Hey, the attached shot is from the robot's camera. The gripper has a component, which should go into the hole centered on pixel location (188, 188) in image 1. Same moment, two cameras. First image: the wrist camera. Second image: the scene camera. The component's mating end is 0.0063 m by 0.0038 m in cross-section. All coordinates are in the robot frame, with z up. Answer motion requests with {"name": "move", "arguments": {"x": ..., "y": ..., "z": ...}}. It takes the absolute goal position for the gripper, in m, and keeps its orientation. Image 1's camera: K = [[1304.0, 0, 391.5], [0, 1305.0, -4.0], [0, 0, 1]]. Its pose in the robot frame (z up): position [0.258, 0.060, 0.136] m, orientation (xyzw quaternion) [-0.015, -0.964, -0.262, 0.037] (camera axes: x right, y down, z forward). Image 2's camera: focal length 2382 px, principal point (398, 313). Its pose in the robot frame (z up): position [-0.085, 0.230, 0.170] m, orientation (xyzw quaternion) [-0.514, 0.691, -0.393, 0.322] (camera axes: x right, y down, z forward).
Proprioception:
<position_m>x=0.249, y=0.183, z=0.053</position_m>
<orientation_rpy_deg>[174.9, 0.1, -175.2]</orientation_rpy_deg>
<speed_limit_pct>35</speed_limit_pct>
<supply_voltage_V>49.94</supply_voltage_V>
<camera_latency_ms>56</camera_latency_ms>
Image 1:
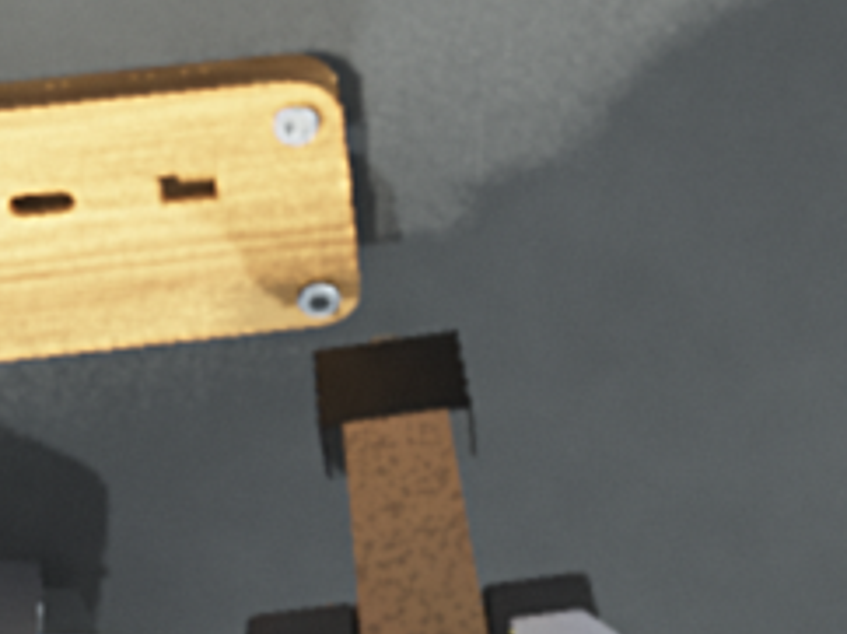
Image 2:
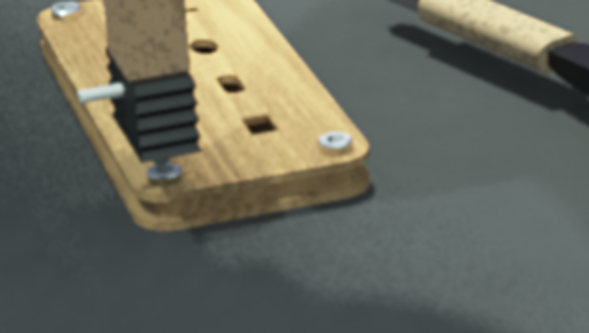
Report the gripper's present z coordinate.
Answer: 0.053

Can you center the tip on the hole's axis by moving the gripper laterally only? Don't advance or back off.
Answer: {"name": "move", "arguments": {"x": 0.273, "y": 0.162, "z": 0.053}}

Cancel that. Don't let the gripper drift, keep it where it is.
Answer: {"name": "move", "arguments": {"x": 0.249, "y": 0.183, "z": 0.053}}
